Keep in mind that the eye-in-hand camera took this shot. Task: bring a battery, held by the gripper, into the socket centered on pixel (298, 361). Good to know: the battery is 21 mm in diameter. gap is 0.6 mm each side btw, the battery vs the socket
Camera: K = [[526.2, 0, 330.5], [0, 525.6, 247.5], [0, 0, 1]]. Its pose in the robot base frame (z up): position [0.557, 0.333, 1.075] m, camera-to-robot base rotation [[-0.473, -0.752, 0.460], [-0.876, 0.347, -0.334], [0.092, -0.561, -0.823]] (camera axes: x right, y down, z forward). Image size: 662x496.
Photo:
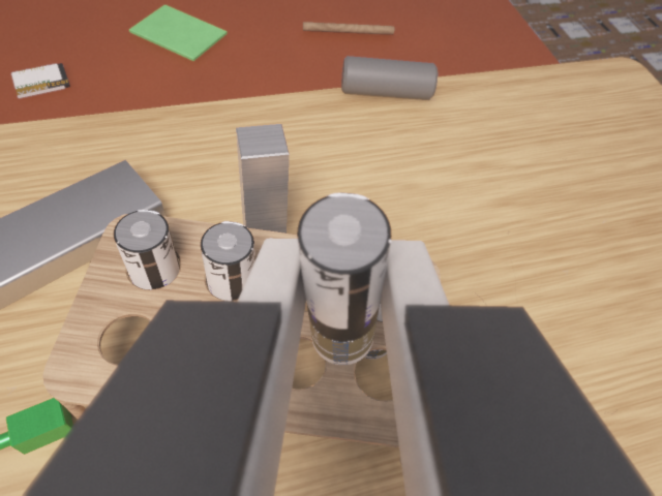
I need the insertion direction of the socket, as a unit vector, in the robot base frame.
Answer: [0.00, 0.00, -1.00]
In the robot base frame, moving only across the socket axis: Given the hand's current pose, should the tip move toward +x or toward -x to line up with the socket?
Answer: +x
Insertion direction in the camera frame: [-0.09, 0.56, 0.82]
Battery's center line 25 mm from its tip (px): (343, 307)
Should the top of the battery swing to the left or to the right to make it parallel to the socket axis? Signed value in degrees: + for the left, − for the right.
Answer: -5
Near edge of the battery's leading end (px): (338, 364)
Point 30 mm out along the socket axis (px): (301, 328)
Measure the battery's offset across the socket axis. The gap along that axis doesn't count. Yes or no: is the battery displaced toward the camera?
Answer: Yes
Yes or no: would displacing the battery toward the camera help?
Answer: No
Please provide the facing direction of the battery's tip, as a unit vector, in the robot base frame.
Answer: [0.04, -0.14, -0.99]
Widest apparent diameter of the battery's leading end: 62 px
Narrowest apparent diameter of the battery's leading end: 59 px
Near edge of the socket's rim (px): (292, 387)
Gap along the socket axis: 37 mm
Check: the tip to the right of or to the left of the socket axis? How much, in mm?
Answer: 14 mm right
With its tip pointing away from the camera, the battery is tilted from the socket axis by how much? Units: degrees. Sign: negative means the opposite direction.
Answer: 7
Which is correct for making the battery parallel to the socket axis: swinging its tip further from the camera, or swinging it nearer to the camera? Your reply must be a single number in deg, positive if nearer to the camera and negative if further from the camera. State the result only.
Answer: 7
